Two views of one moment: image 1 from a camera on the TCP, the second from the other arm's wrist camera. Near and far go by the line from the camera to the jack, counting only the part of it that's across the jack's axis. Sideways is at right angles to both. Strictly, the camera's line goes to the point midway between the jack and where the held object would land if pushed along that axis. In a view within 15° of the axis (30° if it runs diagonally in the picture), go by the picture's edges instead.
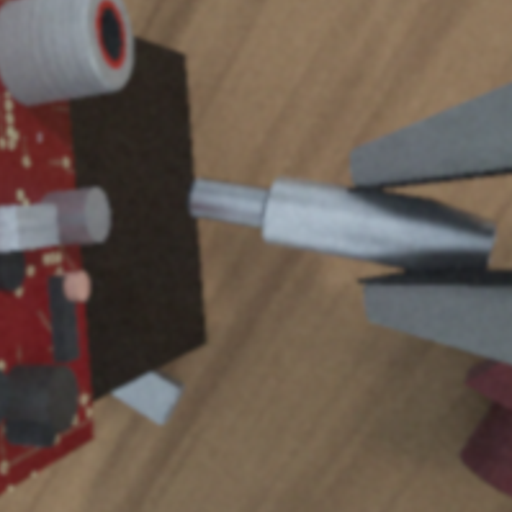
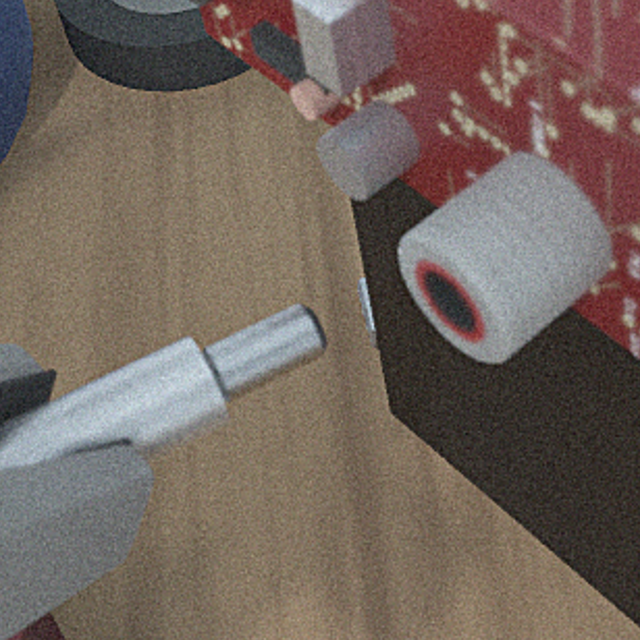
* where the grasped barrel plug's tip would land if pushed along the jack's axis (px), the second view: (327, 318)
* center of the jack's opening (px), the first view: (111, 34)
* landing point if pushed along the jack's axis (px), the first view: (184, 196)

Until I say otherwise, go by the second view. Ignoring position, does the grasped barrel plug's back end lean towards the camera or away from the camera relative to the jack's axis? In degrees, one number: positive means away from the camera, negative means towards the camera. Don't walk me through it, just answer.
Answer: 7

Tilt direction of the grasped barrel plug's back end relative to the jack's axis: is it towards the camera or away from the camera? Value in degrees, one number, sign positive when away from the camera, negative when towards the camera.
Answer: 7
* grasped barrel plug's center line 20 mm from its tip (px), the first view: (349, 222)
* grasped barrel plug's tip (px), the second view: (317, 326)
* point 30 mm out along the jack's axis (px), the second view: (137, 553)
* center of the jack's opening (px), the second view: (449, 301)

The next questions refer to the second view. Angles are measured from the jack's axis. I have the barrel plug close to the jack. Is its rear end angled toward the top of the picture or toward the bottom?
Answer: Top

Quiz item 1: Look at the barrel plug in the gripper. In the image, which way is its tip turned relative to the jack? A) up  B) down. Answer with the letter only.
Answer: B
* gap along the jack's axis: 1.1 mm

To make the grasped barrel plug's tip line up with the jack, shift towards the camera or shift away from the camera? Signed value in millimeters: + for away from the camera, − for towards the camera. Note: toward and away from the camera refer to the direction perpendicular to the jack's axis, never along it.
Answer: -26.7

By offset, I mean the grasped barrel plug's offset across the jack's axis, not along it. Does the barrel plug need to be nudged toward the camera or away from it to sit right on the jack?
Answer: Toward it
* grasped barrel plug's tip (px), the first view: (192, 195)
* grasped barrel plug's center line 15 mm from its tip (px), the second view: (167, 399)
